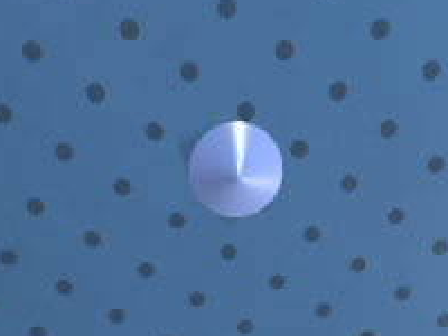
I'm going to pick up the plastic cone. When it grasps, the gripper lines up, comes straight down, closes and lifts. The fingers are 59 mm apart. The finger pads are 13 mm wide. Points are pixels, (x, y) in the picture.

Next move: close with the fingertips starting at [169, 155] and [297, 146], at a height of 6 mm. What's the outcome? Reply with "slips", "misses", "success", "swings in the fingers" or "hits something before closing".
slips
